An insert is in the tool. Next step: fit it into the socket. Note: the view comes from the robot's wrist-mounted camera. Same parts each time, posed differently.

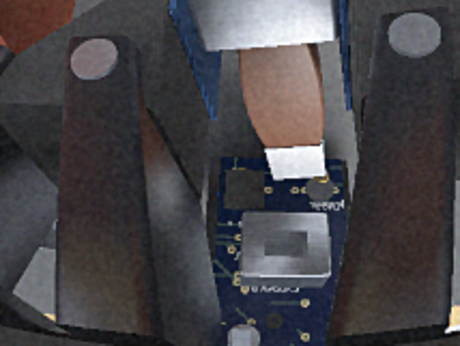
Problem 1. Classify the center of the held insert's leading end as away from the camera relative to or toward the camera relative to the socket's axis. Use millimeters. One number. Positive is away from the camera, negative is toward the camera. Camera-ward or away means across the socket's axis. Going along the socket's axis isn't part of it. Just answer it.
5.0
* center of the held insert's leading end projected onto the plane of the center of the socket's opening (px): (284, 222)

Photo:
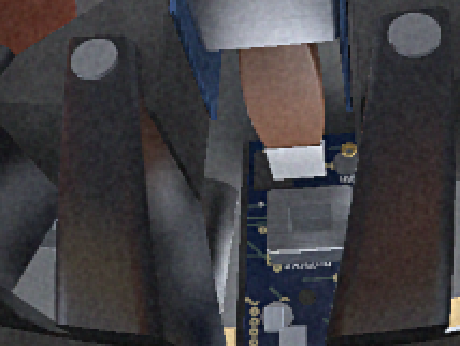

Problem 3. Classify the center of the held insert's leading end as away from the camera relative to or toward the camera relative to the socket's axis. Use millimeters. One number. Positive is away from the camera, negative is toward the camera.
0.0
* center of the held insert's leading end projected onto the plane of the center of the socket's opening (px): (310, 217)

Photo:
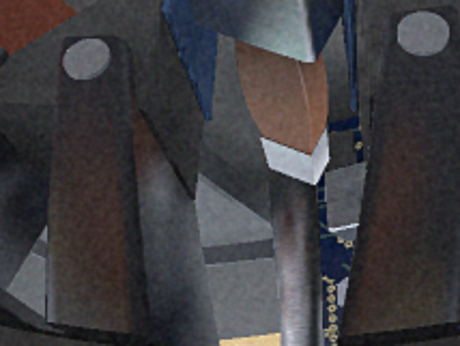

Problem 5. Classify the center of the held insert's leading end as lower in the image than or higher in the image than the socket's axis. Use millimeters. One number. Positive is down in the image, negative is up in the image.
5.8
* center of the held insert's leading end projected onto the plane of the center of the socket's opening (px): (360, 216)

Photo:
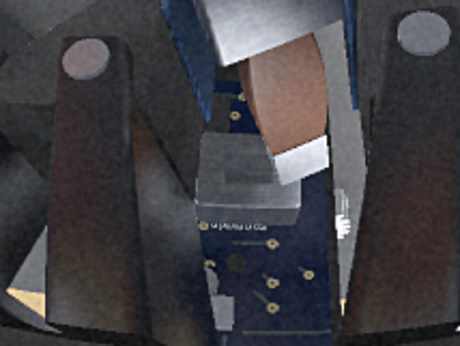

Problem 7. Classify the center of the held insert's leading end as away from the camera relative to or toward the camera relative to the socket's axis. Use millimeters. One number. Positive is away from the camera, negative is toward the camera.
-0.2
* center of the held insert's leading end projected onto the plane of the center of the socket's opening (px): (297, 175)

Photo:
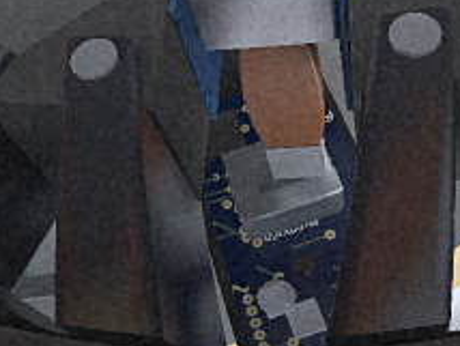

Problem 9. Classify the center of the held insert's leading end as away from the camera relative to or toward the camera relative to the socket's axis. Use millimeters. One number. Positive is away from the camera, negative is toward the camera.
-0.9
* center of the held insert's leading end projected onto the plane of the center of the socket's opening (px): (300, 171)

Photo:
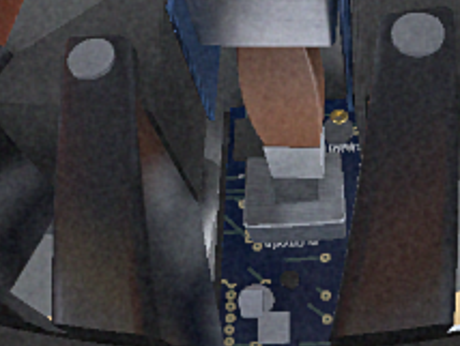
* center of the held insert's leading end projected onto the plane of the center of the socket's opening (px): (303, 187)

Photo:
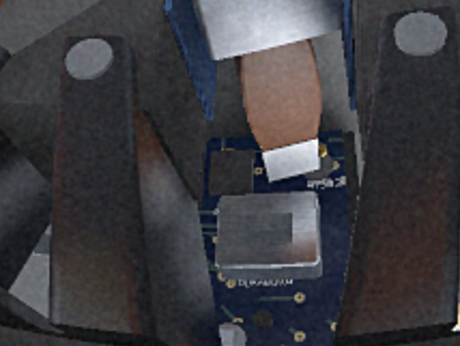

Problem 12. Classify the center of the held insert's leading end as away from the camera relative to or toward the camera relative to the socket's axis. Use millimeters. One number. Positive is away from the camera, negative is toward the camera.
7.1
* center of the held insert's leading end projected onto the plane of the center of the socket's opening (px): (296, 186)
